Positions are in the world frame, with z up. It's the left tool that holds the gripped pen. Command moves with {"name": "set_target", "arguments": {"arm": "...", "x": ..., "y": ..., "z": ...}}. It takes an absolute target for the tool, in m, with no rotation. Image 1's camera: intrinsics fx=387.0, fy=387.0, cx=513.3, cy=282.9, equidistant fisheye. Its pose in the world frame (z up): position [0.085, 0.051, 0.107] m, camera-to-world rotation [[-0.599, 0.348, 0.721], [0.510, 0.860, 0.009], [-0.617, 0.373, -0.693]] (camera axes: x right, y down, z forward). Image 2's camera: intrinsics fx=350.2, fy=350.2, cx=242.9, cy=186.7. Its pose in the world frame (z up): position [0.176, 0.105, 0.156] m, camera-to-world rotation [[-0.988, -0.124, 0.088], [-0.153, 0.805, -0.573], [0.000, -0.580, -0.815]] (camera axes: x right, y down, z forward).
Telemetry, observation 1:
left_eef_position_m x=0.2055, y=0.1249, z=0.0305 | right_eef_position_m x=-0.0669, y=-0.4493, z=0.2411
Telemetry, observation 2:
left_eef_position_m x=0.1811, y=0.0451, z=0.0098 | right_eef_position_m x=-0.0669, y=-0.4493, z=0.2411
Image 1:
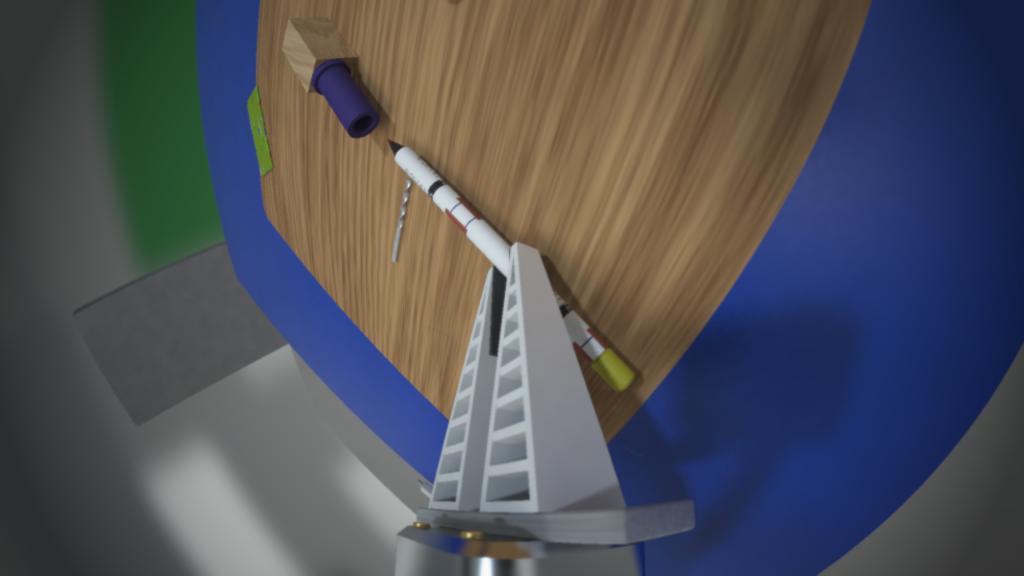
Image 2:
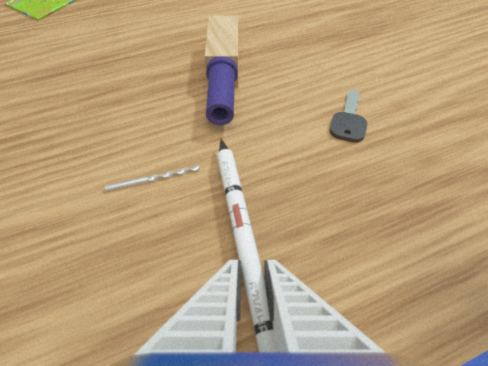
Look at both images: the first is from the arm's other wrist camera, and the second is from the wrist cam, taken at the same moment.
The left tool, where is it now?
x=0.1811, y=0.0451, z=0.0098
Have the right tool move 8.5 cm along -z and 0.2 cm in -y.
{"name": "set_target", "arguments": {"arm": "right", "x": -0.0669, "y": -0.4513, "z": 0.1561}}
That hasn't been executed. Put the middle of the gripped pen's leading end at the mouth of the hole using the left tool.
{"name": "set_target", "arguments": {"arm": "left", "x": 0.1839, "y": 0.0326, "z": 0.0157}}
